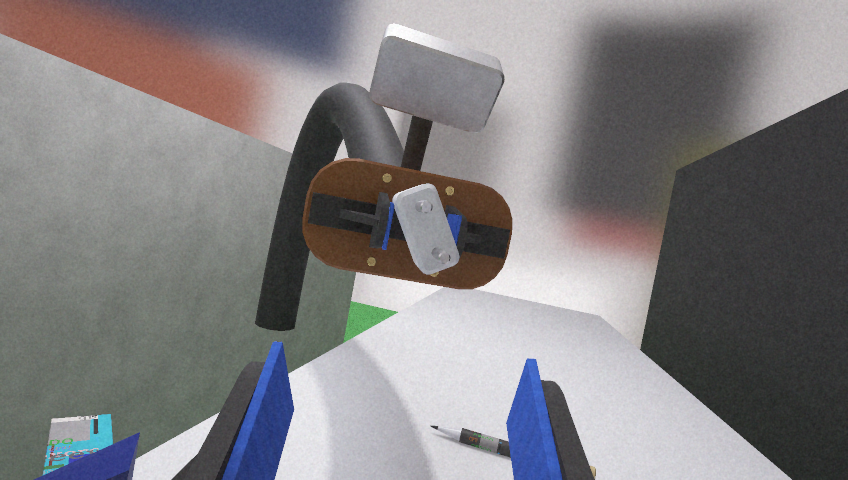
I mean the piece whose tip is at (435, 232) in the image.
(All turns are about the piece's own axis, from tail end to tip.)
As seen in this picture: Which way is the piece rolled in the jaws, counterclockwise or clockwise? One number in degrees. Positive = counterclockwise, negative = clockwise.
+31
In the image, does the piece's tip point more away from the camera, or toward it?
toward
